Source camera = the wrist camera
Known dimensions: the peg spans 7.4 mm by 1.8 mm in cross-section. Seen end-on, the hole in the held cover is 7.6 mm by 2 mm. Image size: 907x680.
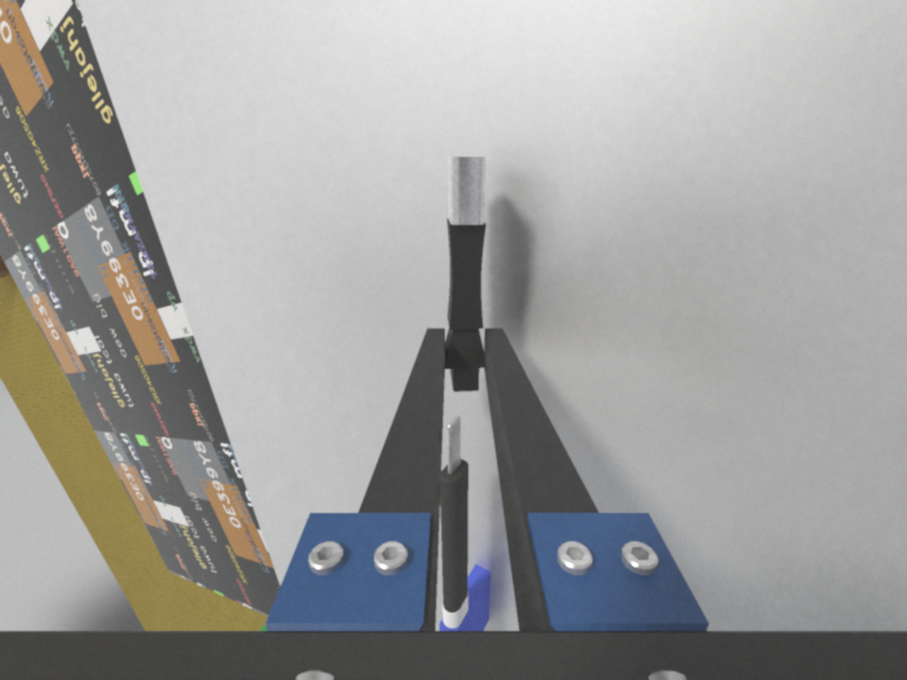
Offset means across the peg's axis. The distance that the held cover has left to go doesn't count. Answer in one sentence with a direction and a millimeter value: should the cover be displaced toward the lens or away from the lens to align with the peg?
It should be displaced 3.7 mm toward the lens.

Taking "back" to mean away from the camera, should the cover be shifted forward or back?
forward

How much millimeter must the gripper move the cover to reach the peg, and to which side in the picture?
3.5 mm to the left

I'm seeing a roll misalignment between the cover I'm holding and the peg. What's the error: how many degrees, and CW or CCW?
34° CCW

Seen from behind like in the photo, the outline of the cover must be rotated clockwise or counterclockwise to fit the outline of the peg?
clockwise

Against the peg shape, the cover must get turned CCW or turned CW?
CW

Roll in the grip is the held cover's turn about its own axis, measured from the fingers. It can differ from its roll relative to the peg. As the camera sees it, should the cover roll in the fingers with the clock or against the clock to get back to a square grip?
with the clock

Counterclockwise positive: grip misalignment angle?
+4°
